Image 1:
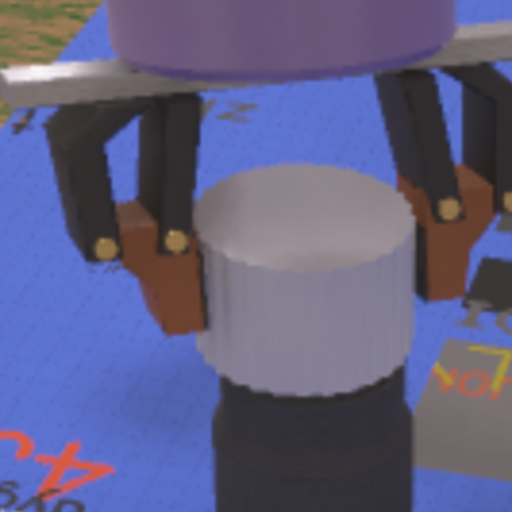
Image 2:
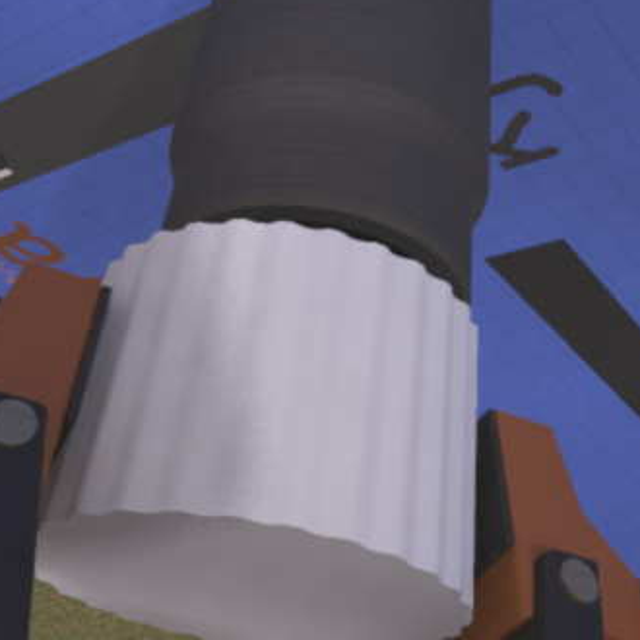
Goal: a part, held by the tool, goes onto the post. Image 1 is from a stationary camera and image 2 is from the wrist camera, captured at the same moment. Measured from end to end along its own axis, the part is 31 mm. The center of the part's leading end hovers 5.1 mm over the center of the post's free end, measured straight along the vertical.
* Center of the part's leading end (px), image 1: (304, 338)
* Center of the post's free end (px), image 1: (312, 353)
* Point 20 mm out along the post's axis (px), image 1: (311, 278)
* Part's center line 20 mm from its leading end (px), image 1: (303, 261)
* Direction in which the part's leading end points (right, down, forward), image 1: [-0.07, 0.78, 0.63]
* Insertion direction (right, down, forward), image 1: [-0.07, 0.78, 0.63]
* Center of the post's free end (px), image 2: (310, 294)
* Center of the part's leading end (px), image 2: (288, 326)
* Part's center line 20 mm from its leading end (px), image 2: (262, 484)
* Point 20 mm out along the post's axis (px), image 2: (287, 442)
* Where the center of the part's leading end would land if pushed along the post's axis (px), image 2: (293, 292)
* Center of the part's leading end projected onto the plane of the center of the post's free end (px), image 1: (305, 356)
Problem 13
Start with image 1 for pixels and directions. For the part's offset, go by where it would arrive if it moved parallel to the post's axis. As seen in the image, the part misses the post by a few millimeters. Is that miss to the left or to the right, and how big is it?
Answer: To the left, 1.7 mm
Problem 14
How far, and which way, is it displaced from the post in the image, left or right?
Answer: 1.7 mm left
